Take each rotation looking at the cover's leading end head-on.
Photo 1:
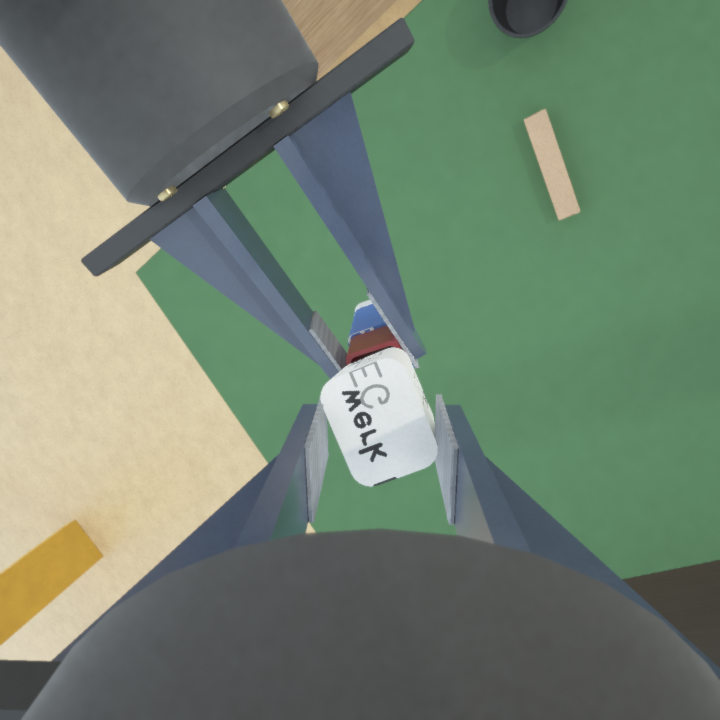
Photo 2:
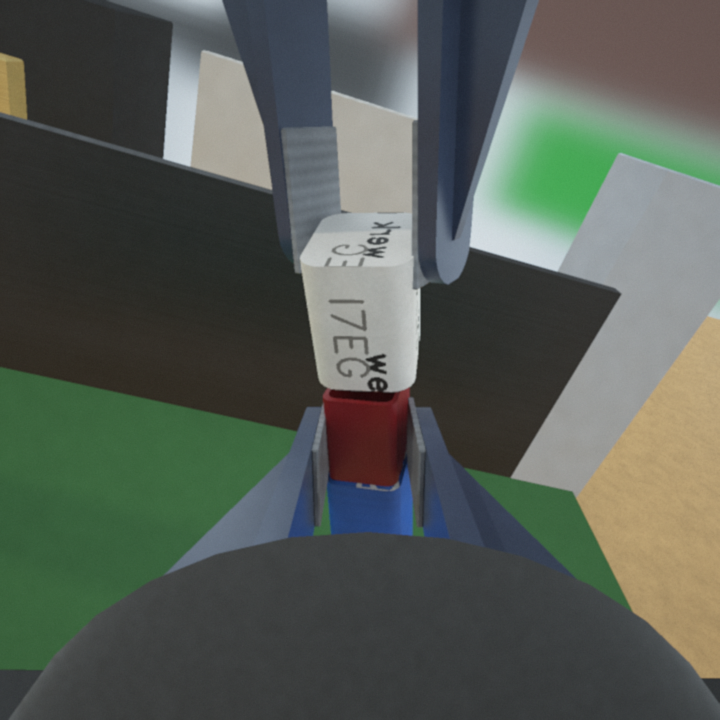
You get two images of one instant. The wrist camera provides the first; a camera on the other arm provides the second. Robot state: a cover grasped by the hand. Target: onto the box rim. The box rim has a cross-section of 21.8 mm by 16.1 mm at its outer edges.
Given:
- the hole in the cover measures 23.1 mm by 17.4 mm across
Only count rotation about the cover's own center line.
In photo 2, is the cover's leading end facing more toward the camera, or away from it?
Away

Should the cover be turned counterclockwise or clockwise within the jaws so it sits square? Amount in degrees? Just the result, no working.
23 deg counterclockwise

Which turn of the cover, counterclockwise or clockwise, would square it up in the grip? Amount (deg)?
23 deg counterclockwise
